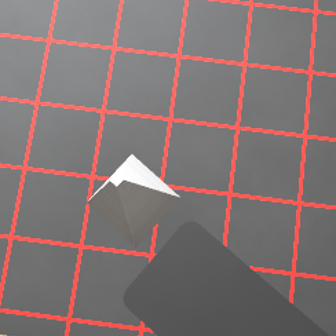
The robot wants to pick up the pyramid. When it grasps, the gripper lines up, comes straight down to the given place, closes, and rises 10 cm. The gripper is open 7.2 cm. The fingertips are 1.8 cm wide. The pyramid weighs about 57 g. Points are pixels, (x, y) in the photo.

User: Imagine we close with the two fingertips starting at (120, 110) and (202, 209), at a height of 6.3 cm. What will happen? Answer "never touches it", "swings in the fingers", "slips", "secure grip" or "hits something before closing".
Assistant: never touches it
